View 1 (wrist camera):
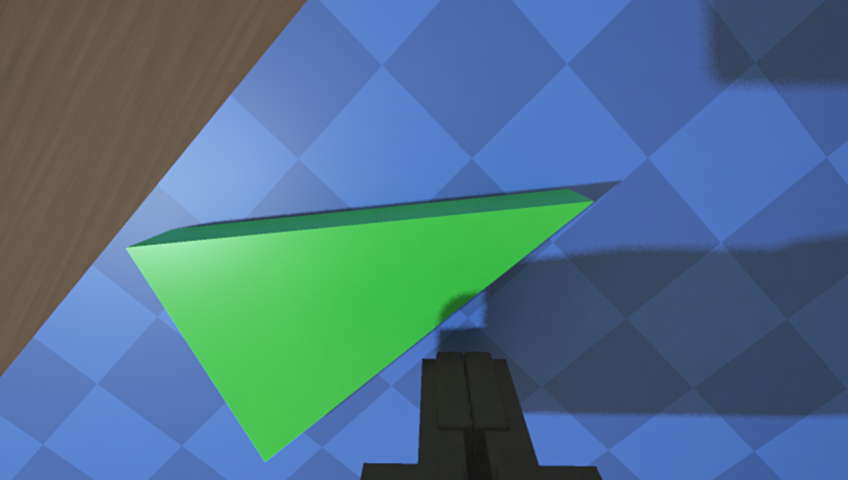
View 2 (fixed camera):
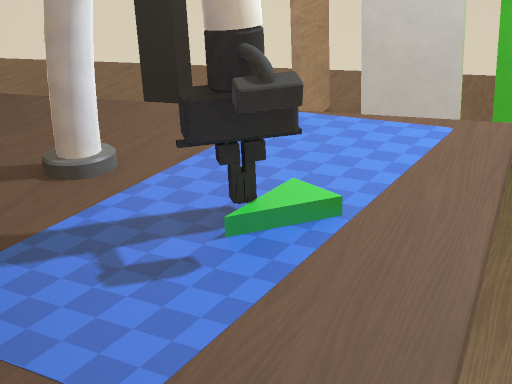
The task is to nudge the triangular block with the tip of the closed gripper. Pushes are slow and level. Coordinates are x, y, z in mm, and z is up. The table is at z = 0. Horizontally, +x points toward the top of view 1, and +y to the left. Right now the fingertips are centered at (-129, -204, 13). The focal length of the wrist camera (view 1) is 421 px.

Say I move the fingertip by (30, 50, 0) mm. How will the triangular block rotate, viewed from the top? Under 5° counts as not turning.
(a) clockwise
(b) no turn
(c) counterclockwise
b

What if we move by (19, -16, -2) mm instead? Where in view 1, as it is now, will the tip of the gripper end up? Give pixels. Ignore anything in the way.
(517, 322)
